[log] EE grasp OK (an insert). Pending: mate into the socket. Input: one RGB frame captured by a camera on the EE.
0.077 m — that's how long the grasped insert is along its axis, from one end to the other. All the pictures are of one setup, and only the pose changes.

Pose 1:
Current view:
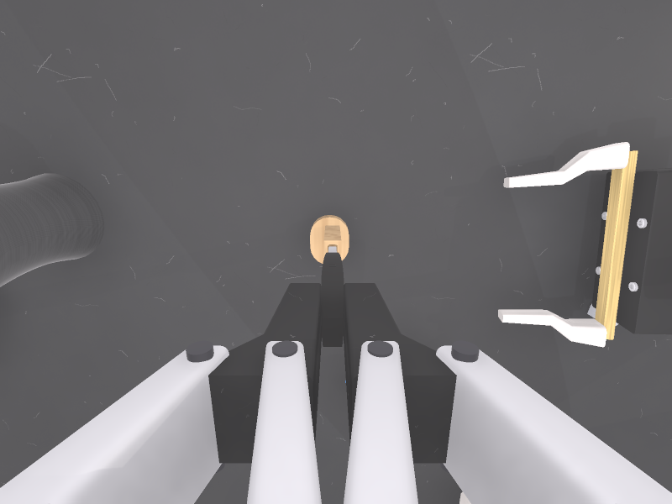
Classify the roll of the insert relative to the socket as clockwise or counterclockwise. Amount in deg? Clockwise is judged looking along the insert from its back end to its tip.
0°
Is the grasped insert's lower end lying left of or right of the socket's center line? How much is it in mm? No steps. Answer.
0.0 mm
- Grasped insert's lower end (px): [332, 252]
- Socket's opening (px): [332, 251]

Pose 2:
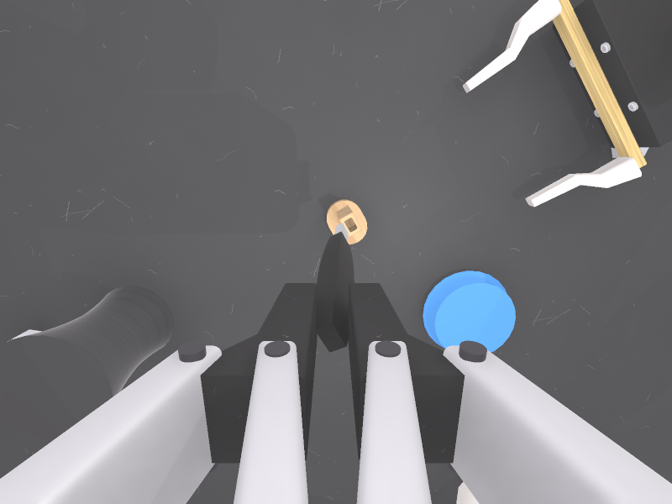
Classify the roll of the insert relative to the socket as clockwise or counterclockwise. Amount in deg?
3° clockwise
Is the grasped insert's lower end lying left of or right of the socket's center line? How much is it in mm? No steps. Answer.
6.2 mm left
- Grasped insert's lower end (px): [342, 229]
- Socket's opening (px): [350, 224]

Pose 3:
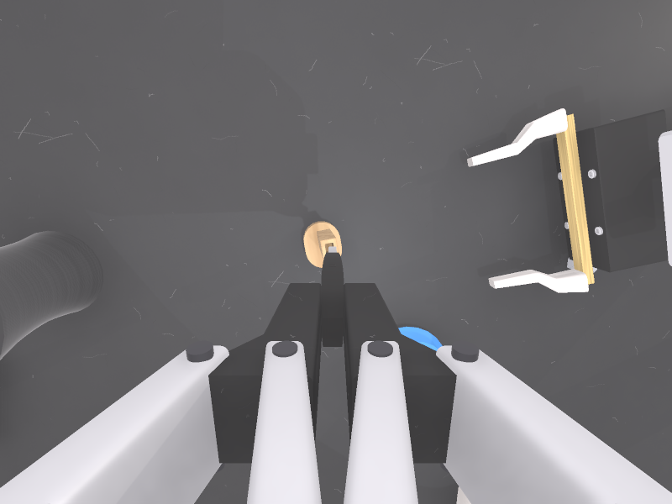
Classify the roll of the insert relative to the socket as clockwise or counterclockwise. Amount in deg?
10° clockwise
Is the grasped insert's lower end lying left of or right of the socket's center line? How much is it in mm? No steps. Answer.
0.1 mm left
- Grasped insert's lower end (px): [332, 252]
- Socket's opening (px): [330, 249]

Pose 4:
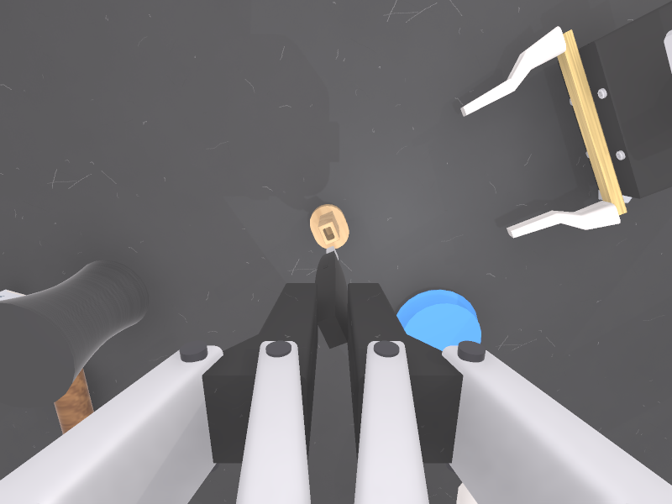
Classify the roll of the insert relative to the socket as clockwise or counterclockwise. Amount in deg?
0°
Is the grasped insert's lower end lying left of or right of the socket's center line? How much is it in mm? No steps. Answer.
1.9 mm right
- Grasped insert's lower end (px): [332, 252]
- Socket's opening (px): [328, 233]

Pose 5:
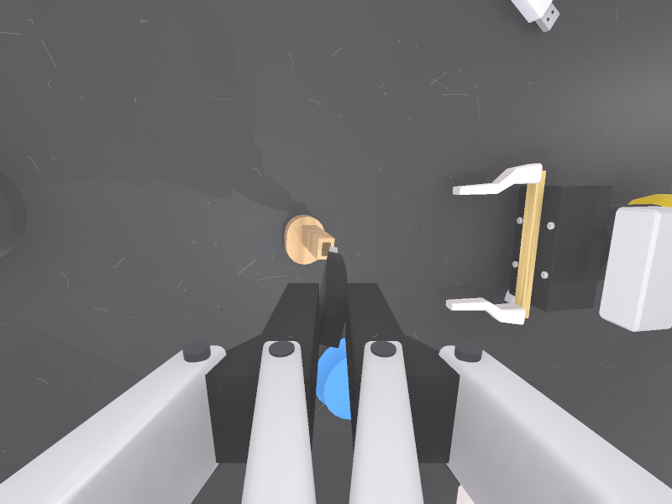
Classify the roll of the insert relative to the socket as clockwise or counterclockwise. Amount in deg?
8° clockwise
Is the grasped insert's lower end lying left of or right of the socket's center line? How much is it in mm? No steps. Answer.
1.4 mm right
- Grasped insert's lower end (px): [332, 252]
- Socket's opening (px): [326, 249]
